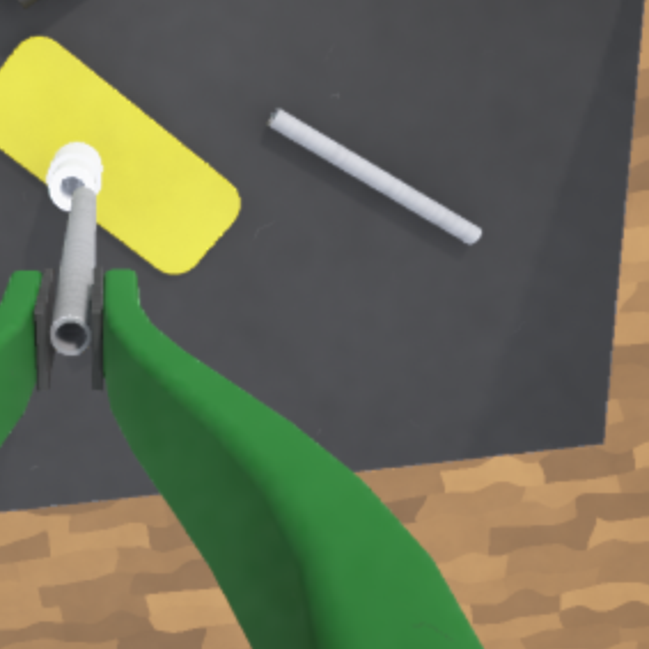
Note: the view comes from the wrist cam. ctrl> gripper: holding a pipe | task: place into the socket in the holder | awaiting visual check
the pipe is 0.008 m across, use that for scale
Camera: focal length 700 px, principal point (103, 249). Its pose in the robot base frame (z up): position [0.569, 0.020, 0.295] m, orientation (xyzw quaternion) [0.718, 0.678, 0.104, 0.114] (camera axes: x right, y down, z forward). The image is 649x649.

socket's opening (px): (72, 189)
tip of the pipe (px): (84, 198)
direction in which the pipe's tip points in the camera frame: [0.00, -0.31, 0.95]
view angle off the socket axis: 13.1°
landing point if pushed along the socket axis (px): (86, 179)
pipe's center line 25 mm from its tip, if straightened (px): (81, 218)
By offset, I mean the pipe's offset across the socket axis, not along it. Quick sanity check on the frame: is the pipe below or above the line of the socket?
Above
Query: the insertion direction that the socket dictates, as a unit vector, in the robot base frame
[0.00, 0.00, -1.00]
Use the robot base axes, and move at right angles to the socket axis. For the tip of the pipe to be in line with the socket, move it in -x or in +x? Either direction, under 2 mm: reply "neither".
+x
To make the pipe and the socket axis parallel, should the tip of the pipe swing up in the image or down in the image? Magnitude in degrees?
0.5° down
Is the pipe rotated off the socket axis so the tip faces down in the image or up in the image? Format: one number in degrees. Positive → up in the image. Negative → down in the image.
0.5
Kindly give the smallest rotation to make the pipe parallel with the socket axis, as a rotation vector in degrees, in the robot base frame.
[0, -1, 0]
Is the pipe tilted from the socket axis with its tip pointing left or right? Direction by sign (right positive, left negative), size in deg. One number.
-0.4
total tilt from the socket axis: 0.6°
